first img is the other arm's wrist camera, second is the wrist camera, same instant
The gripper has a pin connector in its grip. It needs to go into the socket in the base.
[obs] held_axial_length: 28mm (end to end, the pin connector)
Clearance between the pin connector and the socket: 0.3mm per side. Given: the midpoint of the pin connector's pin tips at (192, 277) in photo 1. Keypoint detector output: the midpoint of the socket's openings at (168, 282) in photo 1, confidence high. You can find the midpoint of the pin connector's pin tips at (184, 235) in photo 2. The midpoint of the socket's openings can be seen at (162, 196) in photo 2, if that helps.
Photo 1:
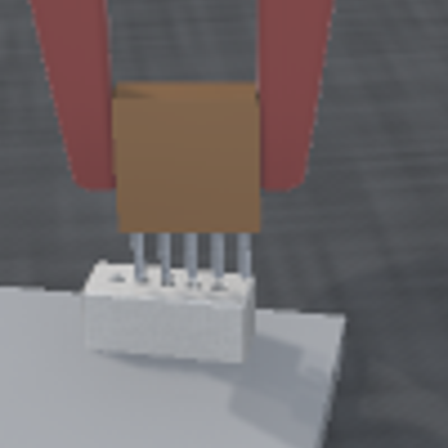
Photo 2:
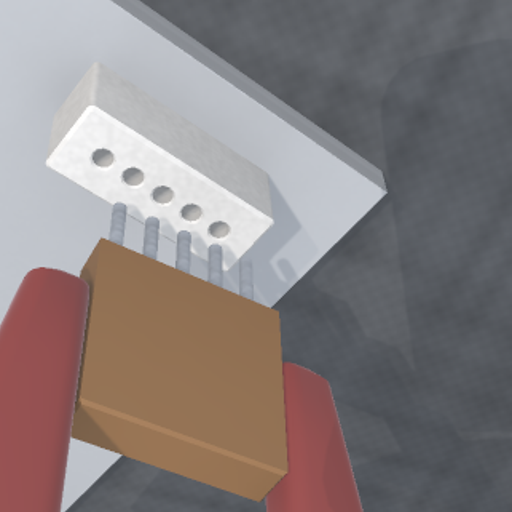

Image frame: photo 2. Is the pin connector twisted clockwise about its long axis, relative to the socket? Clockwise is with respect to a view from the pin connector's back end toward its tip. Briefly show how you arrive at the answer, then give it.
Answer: Across its tip, its midline runs from (113, 205) to (251, 264)
Matched to the socket, that would run from (119, 197) to (244, 272)
So it's rolled about 9° counterclockwise
Answer: No
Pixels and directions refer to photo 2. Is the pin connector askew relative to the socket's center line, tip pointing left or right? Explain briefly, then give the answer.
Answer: Tip at (184, 235)
20 mm back along its center line: (177, 381)
If it were straight, that would be at (185, 373)
The difference has a component of 7.0 px left
At about 11.76 px/mm, that's 7.0 / 11.76 = 0.6 mm
Its back end leans asin(0.6 / 20) = 2° that way, so its tip points right
Answer: Right
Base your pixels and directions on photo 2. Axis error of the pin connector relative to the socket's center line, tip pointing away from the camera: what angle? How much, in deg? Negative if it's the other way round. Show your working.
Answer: If it were straight, the pin connector would be seen about 36° from end-on
It's seen about 38° from end-on
Its back end leans 38 - 36 = 2° away from the camera, so its tip points toward the camera
Answer: -2
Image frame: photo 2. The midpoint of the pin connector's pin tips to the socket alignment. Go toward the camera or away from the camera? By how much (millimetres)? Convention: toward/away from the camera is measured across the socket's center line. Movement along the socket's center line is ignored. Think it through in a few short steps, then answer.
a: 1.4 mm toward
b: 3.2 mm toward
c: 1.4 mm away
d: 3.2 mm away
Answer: Photo 2: tip at (184, 235), socket at (162, 196)
Photo 1: tip at (192, 277), socket at (168, 282)
Let g be the gap along the axis, d the offset away from photo 2's camera, and s the offset to the right in photo 2
s ≈ 2.1 mm
In photo 2 it looks 3.8 mm out along the axis: 0.55 g + 0.83 d - 0.01 s = 3.8
In photo 1 it looks 0.7 mm out along the axis: 0.86 g - 0.47 d + 0.2 s = 0.7
Solving: g = 2.1 mm, d = 3.2 mm
Answer: b
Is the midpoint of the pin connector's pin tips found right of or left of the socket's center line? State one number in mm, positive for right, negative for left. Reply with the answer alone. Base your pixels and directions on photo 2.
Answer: 2.1
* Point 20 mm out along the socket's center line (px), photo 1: (164, 150)
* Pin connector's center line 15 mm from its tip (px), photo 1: (188, 180)
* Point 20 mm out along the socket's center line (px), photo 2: (160, 328)
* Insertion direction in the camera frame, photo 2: [-0.05, -0.65, 0.76]
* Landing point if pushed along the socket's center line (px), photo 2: (184, 223)
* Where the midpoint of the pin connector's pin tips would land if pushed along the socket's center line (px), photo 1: (192, 290)
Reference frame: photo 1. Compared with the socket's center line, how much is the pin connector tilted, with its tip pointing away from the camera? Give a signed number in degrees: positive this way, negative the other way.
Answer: 3
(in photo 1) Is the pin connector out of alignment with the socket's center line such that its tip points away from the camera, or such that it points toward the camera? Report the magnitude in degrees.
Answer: 3° away
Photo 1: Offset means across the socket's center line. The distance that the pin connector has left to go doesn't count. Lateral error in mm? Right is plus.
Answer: 3.2 mm
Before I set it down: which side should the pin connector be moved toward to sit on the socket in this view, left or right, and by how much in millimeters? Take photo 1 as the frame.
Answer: Left, 3.2 millimeters
